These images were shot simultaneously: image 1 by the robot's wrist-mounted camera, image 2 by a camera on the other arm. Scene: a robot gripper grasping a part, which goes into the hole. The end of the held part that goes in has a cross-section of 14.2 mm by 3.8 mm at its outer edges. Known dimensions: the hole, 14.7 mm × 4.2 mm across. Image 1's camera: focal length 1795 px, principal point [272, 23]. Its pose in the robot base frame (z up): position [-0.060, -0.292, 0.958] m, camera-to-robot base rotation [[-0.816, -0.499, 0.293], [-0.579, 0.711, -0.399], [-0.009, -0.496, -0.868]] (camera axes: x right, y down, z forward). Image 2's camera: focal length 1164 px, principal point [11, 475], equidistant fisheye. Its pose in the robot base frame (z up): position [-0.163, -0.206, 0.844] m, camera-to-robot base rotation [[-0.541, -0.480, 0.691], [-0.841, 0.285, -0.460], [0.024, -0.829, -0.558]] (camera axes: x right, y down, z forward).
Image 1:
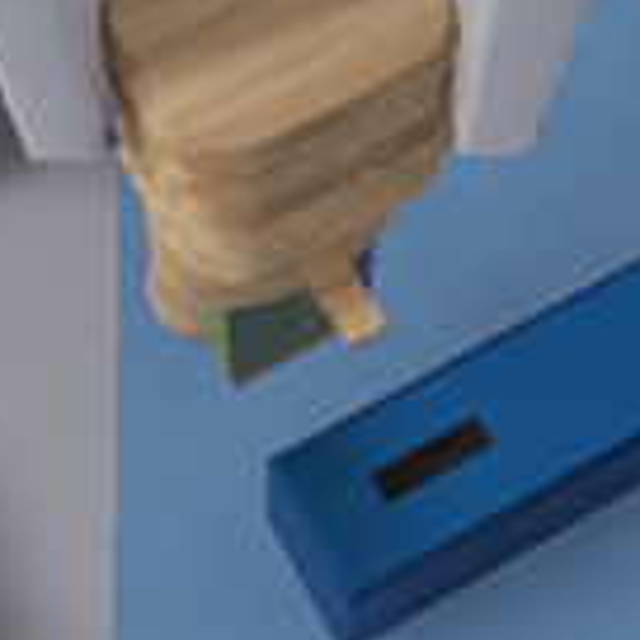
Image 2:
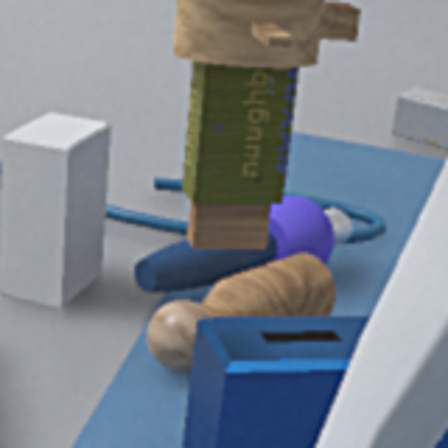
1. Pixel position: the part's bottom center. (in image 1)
[283, 347]

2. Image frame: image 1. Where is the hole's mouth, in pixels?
[432, 459]

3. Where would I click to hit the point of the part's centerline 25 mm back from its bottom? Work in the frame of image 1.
[281, 263]

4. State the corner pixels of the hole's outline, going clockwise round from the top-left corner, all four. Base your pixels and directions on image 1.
[367, 473], [476, 413], [496, 444], [386, 505]

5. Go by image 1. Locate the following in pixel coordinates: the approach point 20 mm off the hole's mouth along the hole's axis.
[445, 405]

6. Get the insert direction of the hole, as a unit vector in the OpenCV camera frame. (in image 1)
[0.01, 0.50, 0.87]

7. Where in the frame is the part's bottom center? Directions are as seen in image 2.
[226, 245]

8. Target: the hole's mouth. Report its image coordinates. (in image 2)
[301, 336]

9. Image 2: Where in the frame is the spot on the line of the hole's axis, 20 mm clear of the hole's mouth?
[317, 232]

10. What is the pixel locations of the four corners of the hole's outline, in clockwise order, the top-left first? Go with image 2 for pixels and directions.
[258, 331], [334, 330], [342, 341], [266, 342]

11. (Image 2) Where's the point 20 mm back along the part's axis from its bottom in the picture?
[237, 141]

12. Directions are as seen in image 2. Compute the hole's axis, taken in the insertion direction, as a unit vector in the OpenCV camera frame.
[-0.02, 0.83, 0.56]

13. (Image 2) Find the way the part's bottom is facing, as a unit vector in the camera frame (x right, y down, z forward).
[-0.02, 0.83, 0.56]

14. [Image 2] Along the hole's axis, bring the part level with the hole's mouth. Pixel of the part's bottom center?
[220, 296]

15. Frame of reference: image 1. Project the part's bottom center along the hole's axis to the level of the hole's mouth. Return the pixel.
[283, 378]

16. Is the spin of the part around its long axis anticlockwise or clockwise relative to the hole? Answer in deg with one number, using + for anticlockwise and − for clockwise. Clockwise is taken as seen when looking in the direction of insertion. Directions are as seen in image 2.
0.0

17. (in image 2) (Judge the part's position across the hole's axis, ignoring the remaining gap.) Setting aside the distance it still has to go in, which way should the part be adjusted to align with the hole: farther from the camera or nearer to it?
Nearer

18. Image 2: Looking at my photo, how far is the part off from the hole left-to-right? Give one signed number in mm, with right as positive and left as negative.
-15.6 mm

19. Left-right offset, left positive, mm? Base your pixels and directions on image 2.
15.6 mm

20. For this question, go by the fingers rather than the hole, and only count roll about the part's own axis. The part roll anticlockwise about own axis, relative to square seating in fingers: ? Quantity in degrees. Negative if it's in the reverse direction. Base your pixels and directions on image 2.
28.0

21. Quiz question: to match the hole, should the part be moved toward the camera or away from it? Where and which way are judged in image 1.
Toward it
